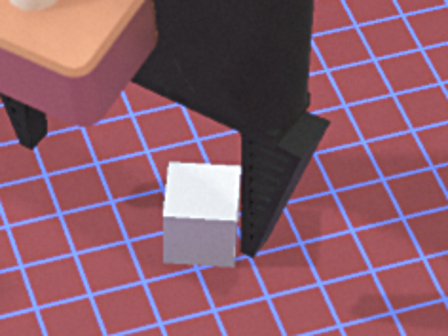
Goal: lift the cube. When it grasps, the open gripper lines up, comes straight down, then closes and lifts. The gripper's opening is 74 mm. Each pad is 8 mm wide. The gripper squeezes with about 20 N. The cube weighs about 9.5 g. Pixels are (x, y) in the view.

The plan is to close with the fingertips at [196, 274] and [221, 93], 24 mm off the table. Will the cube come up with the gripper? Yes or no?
No
